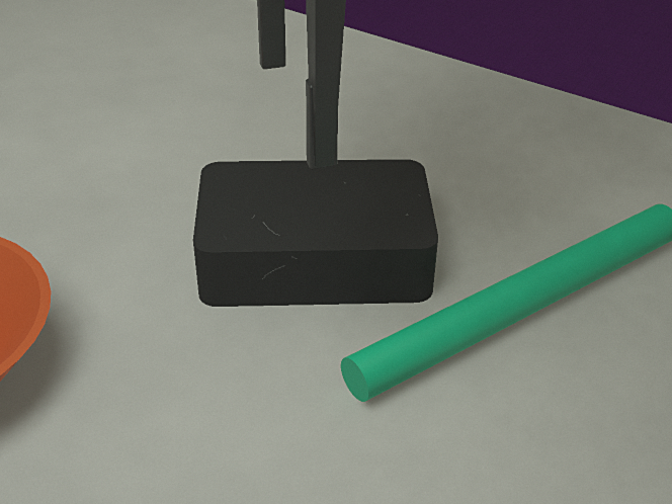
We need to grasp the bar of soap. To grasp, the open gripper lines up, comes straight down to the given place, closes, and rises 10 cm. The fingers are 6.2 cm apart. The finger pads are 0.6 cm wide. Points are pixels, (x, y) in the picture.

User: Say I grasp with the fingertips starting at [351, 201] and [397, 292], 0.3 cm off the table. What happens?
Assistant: A finger hits the bar of soap on the way in.
